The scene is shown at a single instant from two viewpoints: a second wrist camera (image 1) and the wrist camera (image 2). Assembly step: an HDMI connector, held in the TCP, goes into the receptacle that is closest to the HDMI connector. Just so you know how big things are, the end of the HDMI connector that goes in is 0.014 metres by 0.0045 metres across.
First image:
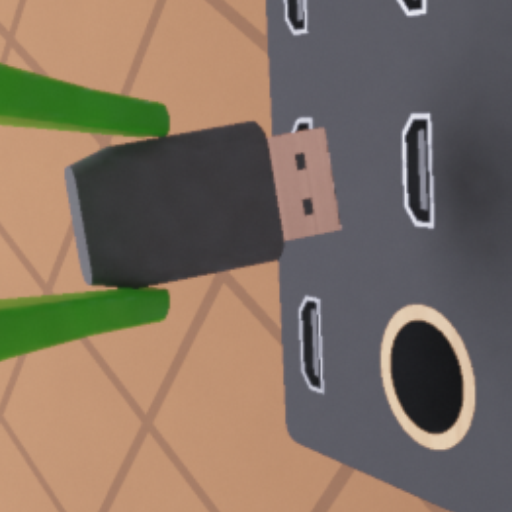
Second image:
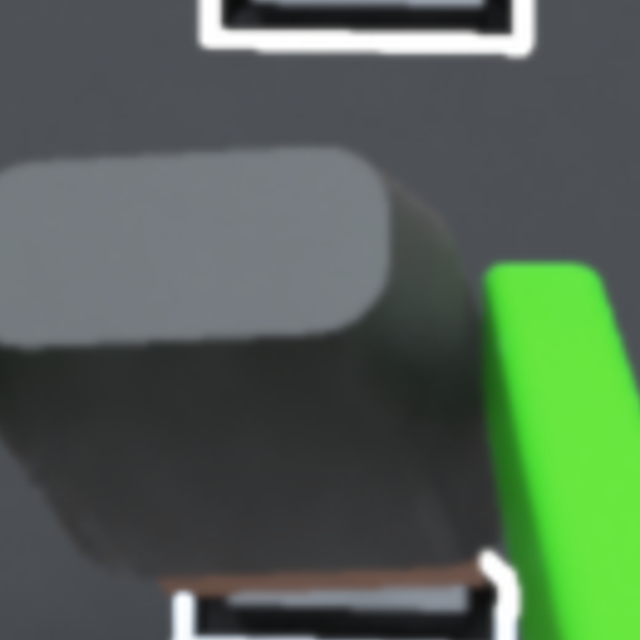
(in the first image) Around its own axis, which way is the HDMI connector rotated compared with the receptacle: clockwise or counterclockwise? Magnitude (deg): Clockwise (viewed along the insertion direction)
counterclockwise, 3°
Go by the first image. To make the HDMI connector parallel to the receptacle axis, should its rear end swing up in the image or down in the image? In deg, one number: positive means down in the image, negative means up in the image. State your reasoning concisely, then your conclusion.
Leading end at (327, 178)
30 mm back along its center line: (116, 218)
If it were straight, that would be at (126, 196)
The difference has a component of 21.3 px down in the image
At about 7.69 px/mm, that's 21.3 / 7.69 = 2.8 mm
Its rear end leans asin(2.8 / 30) = 5° that way, so its leading end points up in the image
Answer: -5
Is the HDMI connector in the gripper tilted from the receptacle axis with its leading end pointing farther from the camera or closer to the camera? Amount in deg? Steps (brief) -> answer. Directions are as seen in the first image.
If it were straight, the HDMI connector would be seen about 57° from end-on
It's seen about 67° from end-on
Its rear end leans 67 - 57 = 10° farther from the camera, so its leading end points closer to the camera
Answer: closer, 10°
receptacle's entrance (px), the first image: (417, 170)
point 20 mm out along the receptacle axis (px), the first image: (295, 181)
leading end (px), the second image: (327, 543)
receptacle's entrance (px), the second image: (345, 590)
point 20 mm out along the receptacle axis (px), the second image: (319, 530)
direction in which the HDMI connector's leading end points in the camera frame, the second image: [0.20, 0.40, 0.89]
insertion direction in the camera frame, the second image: [0.11, 0.24, 0.96]
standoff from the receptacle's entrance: 14.9 mm
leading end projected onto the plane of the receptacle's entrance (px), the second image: (346, 586)
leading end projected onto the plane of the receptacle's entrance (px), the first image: (417, 170)
